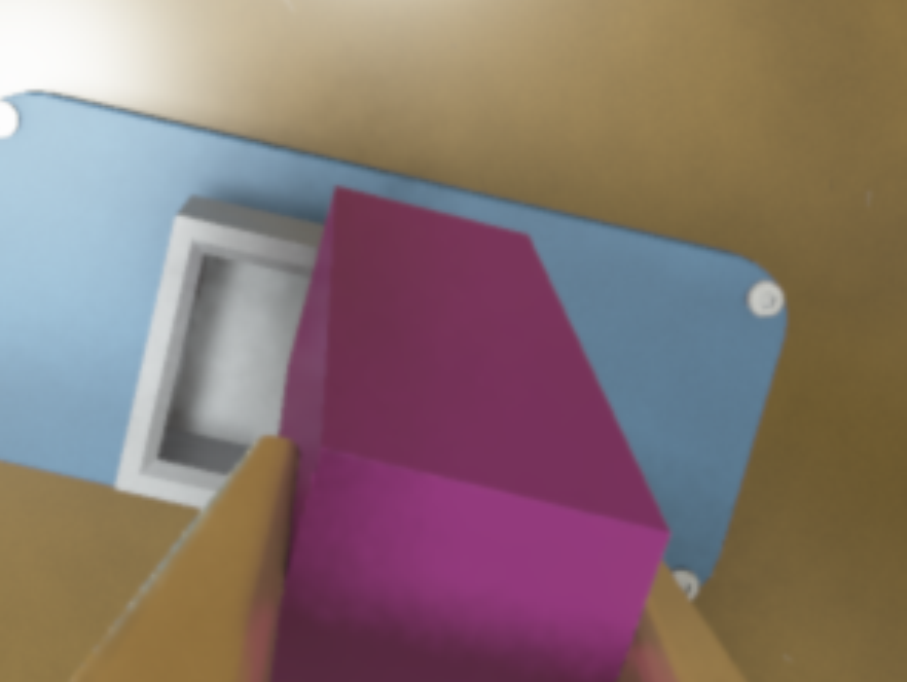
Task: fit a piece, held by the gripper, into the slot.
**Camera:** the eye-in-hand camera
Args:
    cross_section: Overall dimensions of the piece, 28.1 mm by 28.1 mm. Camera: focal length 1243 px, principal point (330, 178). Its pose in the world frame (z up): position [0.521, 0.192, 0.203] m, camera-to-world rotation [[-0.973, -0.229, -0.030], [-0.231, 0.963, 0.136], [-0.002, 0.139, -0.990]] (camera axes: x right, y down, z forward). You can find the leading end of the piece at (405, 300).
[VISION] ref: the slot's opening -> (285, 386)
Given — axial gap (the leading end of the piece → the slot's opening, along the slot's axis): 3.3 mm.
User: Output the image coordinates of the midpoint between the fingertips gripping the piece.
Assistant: (432, 537)
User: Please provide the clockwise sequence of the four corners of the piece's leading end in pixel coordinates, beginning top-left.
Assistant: (335, 184), (528, 233), (473, 411), (287, 365)
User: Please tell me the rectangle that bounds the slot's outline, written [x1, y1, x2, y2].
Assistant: [154, 255, 419, 512]
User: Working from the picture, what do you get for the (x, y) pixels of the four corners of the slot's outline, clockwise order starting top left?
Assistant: (202, 255), (419, 306), (367, 512), (154, 464)
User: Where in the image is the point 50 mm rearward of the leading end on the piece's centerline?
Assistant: (425, 463)
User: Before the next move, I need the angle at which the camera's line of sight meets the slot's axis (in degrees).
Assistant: 18°
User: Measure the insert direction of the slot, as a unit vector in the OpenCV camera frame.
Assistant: [0.00, -0.14, 0.99]
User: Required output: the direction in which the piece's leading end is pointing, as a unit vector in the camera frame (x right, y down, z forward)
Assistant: [0.02, -0.24, 0.97]
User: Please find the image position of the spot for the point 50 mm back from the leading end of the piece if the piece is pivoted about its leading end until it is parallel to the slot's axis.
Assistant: (434, 415)
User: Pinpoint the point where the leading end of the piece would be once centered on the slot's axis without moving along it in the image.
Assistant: (284, 393)
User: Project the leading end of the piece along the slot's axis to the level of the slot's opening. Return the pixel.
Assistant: (404, 295)
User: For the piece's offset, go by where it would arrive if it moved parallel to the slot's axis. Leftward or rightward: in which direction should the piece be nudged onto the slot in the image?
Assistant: Leftward
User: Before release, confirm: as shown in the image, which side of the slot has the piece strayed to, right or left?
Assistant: Right
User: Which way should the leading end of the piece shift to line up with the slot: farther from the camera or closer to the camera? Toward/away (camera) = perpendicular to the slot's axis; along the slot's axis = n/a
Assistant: Farther
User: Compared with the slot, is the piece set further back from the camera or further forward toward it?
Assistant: Further forward
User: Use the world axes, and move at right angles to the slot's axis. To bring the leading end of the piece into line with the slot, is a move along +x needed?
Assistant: Yes
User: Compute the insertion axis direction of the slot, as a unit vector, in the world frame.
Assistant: [0.00, 0.00, -1.00]
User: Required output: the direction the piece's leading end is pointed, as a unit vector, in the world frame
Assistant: [0.01, -0.11, -0.99]
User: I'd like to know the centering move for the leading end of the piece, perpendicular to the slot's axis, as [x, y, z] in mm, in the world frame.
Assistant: [13.8, 17.4, 0.0]
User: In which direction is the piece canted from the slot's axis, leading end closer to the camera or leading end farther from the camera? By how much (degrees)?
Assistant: Closer, 6°
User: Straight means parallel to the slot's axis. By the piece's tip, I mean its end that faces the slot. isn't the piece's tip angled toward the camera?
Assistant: yes
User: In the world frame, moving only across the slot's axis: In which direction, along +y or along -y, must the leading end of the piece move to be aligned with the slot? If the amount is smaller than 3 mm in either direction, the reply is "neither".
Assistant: +y
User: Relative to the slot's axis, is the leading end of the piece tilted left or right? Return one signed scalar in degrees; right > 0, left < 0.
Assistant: 1
